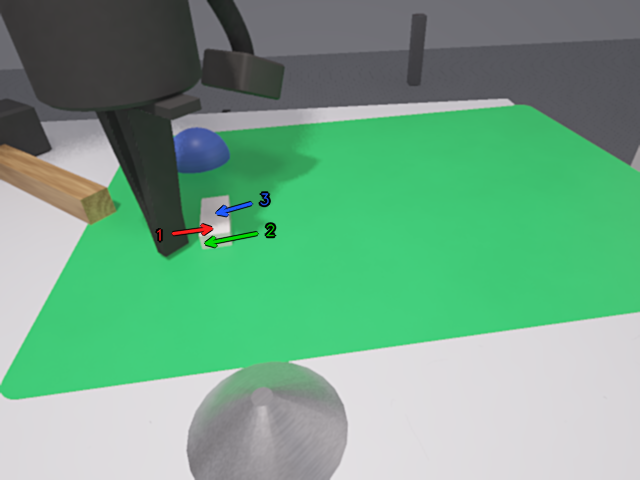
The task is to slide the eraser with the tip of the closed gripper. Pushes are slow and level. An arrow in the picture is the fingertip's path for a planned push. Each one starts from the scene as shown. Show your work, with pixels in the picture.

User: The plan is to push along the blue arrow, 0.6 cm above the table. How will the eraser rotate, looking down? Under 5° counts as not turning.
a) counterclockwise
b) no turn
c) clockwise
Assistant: Center of mass: [216, 220]
Path: [250, 203] to [218, 213]
Looking along the push, its line passes 0.9 cm right of the center of mass.
Pushing on the right turns it counterclockwise.
Answer: a

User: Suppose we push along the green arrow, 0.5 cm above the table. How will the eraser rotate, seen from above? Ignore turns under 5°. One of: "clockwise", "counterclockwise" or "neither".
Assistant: Center of mass: [216, 220]
Path: [256, 233] to [206, 243]
Looking along the push, its line passes 2.5 cm left of the center of mass.
Pushing on the left turns it clockwise.
Answer: clockwise
